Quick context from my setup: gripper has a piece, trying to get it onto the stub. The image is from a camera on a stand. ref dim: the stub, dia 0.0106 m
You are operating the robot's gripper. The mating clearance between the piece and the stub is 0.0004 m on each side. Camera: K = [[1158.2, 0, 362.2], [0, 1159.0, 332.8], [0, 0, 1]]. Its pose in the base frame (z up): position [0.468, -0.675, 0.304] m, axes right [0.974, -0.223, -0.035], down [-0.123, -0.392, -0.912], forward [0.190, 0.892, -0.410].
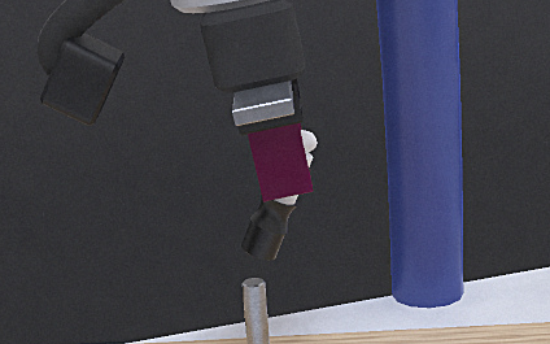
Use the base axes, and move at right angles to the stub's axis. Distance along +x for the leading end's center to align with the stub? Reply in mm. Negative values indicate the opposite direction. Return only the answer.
-2.7
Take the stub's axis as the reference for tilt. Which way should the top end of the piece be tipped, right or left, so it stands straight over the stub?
It should be tipped left.
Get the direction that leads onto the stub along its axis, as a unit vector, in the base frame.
[0.00, 0.00, -1.00]
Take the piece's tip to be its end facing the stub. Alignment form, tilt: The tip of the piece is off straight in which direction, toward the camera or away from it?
The tip is off straight by 3° away from the camera.
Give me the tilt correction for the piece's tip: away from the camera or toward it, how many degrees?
Toward the camera, 3°
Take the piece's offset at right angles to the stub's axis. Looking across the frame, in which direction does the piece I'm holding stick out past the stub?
To the right.
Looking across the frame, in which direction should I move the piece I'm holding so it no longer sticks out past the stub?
To the left.
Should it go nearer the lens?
No
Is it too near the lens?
Yes
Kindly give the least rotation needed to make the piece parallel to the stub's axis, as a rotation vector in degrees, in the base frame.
[-6, -23, 0]
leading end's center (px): (258, 251)
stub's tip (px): (253, 281)
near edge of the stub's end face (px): (253, 285)
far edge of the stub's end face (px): (253, 277)
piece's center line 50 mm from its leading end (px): (297, 150)
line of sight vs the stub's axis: 69 degrees
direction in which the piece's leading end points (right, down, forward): [-0.38, 0.84, 0.38]
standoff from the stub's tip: 15.6 mm
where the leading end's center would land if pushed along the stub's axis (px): (260, 284)
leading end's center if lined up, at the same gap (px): (250, 249)
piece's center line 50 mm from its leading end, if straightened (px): (249, 142)
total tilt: 24 degrees
